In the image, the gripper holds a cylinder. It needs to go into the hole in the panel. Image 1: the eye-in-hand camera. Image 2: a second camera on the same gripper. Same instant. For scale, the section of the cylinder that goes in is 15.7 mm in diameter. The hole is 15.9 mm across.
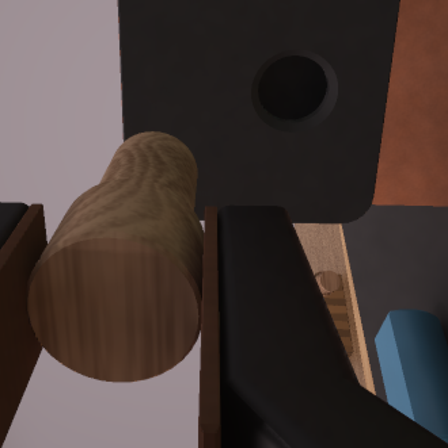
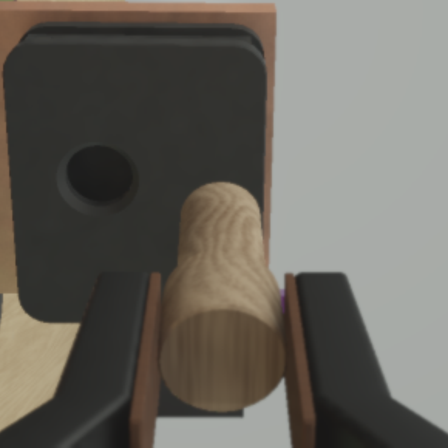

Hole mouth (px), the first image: [294, 92]
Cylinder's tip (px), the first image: [154, 172]
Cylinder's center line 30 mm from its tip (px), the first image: [126, 265]
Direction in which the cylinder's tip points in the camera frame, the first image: [0.06, -0.31, 0.95]
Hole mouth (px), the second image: [97, 179]
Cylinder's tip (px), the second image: [220, 217]
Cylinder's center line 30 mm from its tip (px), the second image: [222, 319]
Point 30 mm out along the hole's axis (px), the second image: [75, 252]
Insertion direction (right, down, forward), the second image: [0.00, -0.28, 0.96]
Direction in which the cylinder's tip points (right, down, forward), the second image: [-0.01, -0.31, 0.95]
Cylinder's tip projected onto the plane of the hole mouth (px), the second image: [220, 152]
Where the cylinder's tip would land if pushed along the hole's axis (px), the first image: [167, 120]
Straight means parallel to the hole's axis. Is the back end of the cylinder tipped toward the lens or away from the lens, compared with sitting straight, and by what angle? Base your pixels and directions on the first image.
Toward the lens, 2°
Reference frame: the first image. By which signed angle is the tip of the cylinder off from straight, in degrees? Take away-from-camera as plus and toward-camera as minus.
+2°
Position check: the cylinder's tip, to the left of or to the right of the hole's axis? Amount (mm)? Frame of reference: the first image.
Left, 29.4 mm
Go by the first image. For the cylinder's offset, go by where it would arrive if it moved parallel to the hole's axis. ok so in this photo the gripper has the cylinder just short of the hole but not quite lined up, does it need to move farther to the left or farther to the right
farther to the right
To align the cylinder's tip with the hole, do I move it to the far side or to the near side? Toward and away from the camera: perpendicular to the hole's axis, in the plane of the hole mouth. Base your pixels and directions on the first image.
Near side
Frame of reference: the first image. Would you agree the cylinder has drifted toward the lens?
No
